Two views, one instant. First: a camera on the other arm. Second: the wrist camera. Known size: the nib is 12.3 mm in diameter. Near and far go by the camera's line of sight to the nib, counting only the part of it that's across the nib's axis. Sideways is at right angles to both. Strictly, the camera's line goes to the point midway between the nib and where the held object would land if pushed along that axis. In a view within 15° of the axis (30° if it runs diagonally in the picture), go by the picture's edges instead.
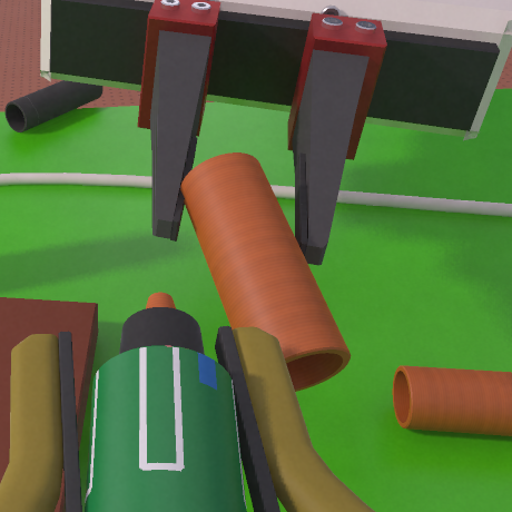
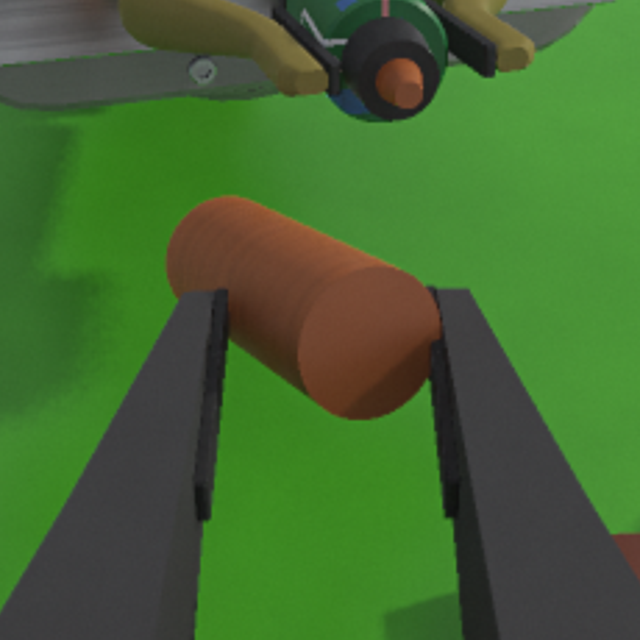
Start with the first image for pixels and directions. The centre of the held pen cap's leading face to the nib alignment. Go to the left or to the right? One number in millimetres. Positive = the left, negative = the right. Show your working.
Leading end at (302, 373), nib at (160, 300)
Gap along the axis ≈ 3.1 mm
Pushed straight on, it lands at (305, 389)
Its miss has a component of 134.0 px to the right
Scale that way ≈ 6.62 px/mm
Offset = 134.0 / 6.62 = 20.2 mm
=> 20.2

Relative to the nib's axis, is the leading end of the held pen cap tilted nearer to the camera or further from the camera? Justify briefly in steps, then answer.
Leading end at (302, 373)
30 mm back along its center line: (240, 226)
If it were straight, that would be at (277, 243)
The difference has a component of 26.9 px nearer to the camera
At about 3.71 px/mm, that's 26.9 / 3.71 = 7.3 mm
Its tail end leans asin(7.3 / 30) = 14° that way, so its leading end points further from the camera
=> Further

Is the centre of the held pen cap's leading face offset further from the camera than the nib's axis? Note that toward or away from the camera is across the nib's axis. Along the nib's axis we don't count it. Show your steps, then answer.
The first image: leading end at (302, 373), nib at (160, 300)
The second image: leading end at (225, 258), nib at (408, 95)
Let g be the gap along the axis, d the offset away from the first image's camera, and s the offset to the right in the first image
s ≈ 20.2 mm
In the first image it looks -11.8 mm out along the axis: 0.76 g - 0.65 d + 0.08 s = -11.8
In the second image it looks 3.0 mm out along the axis: 0.39 g + 0.63 d - 0.67 s = 3.0
Solving: g = 3.1 mm, d = 24.3 mm
=> Yes

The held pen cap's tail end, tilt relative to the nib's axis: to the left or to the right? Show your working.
Leading end at (302, 373)
30 mm back along its center line: (240, 226)
If it were straight, that would be at (277, 243)
The difference has a component of 36.7 px to the left
At about 5.36 px/mm, that's 36.7 / 5.36 = 6.8 mm
Its tail end leans asin(6.8 / 30) = 13° that way, so its leading end points to the right
=> Left

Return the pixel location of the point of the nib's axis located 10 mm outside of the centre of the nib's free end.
(159, 251)

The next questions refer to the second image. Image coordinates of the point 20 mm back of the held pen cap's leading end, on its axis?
(287, 294)

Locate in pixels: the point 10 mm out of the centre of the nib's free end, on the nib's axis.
(427, 121)

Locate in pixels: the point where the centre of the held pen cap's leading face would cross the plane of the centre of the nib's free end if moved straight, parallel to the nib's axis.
(222, 248)
